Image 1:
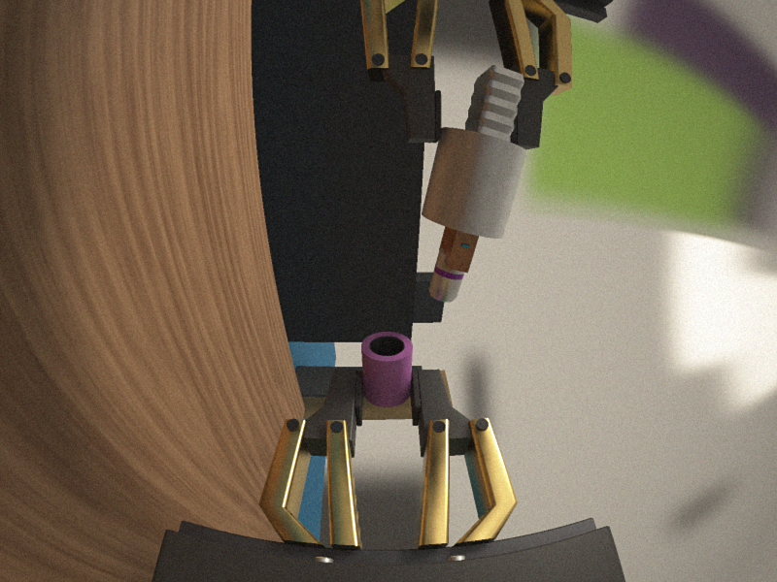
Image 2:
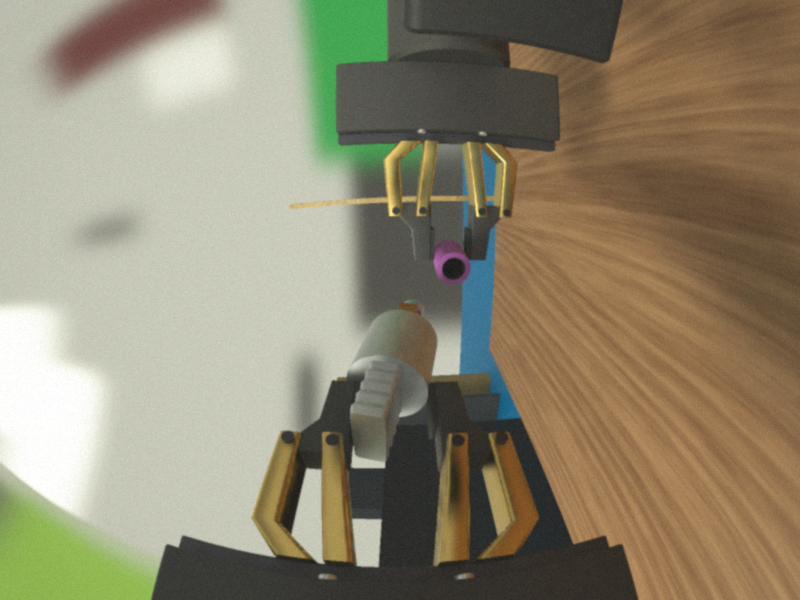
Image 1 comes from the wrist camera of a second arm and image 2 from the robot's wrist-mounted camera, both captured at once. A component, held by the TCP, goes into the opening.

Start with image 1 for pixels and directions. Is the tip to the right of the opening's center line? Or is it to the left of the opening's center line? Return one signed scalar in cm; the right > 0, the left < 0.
2.07
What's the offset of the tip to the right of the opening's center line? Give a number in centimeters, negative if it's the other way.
2.07
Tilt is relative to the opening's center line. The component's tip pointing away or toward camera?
toward
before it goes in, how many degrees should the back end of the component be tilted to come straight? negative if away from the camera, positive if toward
+2°
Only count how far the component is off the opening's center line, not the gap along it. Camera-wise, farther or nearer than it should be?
Farther
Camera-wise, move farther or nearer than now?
Nearer
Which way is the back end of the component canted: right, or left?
It's canted right.
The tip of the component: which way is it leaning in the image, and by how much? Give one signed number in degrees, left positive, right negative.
11°
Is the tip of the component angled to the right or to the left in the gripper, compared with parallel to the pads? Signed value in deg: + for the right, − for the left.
-12
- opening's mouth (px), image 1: (387, 345)
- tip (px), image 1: (441, 296)
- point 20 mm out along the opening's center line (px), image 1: (387, 298)
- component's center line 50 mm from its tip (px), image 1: (475, 177)
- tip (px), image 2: (413, 307)
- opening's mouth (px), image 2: (453, 268)
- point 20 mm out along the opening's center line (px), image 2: (459, 283)
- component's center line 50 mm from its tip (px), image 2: (394, 365)
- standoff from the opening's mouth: 1.19 cm
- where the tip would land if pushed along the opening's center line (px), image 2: (412, 297)
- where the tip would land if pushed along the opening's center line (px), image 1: (439, 321)
